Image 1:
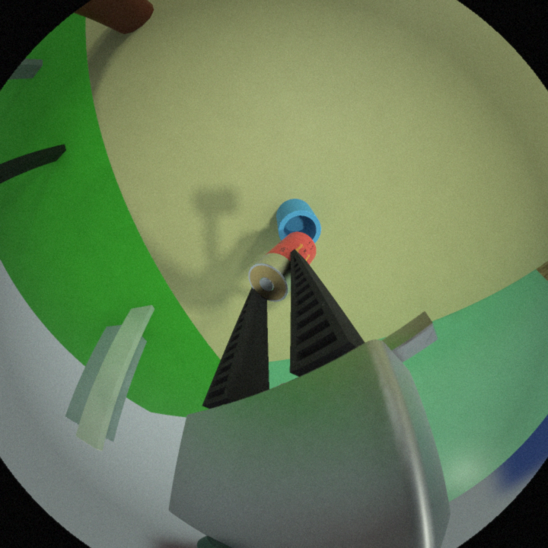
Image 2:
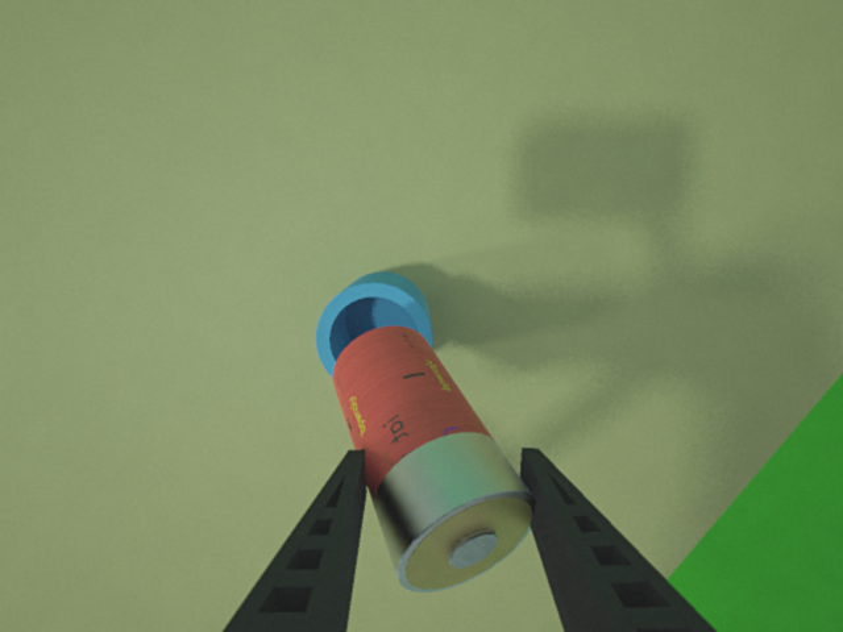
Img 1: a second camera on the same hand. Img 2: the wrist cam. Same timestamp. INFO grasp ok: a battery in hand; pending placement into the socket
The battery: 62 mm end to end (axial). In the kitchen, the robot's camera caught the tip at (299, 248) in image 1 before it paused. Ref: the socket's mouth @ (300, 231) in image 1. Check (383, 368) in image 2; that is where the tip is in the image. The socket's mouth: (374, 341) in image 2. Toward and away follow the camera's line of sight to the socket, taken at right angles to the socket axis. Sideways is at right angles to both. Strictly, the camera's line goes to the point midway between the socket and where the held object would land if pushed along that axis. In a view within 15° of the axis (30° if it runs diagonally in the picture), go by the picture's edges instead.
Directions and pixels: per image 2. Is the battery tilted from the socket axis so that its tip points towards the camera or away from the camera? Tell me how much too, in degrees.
15 degrees towards
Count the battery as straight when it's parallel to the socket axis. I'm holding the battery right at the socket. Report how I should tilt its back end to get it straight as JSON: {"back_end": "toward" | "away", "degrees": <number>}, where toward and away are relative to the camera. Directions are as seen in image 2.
{"back_end": "toward", "degrees": 15}
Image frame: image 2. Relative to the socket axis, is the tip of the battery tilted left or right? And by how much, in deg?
27 degrees left
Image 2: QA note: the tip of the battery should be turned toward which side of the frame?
Right
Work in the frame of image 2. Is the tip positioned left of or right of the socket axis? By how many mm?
5.9 mm right
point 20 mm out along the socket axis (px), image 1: (303, 239)
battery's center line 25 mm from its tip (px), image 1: (288, 260)
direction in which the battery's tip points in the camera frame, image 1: [0.48, -0.51, 0.71]
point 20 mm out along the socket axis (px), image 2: (369, 355)
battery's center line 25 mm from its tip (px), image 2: (411, 423)
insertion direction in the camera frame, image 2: [-0.02, -0.19, 0.98]
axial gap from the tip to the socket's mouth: 31.8 mm
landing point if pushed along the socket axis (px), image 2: (389, 343)
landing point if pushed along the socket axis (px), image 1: (295, 234)
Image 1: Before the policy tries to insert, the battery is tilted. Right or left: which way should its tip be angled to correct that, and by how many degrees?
Left, 29 degrees
